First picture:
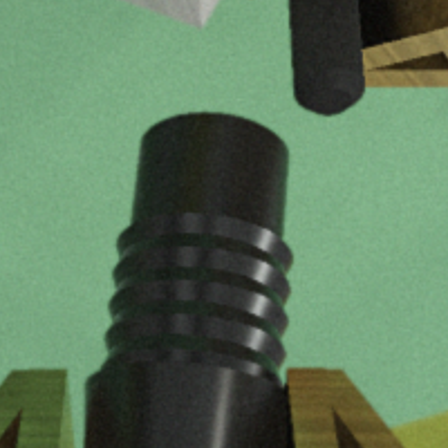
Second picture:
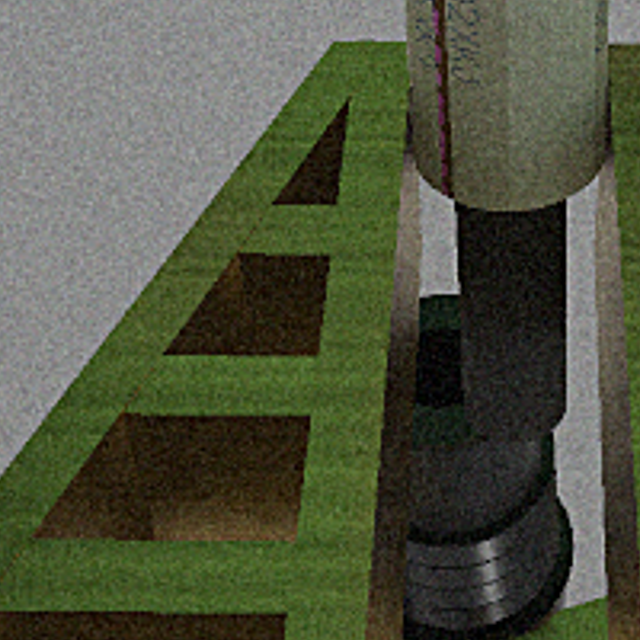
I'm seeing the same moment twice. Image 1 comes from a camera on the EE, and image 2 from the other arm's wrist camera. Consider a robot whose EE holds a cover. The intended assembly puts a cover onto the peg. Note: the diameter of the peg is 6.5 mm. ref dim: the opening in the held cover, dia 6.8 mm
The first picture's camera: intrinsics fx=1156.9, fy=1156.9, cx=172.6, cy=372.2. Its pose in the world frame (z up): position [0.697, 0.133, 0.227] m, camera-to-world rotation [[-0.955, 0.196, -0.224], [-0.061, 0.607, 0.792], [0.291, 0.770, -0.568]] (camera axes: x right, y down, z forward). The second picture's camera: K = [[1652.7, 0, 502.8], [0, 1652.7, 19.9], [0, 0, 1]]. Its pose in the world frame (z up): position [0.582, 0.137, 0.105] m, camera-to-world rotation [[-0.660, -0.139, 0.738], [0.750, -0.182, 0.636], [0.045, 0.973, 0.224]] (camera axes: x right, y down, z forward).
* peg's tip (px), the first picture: (330, 102)
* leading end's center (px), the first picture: (214, 150)
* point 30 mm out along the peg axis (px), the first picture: (352, 407)
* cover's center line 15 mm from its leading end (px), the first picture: (199, 305)
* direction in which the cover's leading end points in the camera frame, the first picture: [0.10, -0.94, 0.32]
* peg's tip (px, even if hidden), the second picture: (515, 418)
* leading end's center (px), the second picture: (440, 366)
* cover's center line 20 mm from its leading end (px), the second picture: (459, 523)
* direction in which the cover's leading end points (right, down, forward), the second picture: [-0.05, -0.75, -0.66]
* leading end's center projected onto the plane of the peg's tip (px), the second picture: (438, 320)
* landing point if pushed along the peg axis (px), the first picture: (213, 111)

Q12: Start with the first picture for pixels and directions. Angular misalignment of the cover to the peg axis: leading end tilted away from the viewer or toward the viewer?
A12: toward

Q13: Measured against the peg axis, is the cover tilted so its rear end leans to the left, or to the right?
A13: left

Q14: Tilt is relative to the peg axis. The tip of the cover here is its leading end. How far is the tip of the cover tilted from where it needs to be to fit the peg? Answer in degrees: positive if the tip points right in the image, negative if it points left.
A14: +6°

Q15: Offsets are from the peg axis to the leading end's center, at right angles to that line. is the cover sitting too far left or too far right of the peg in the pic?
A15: too far left
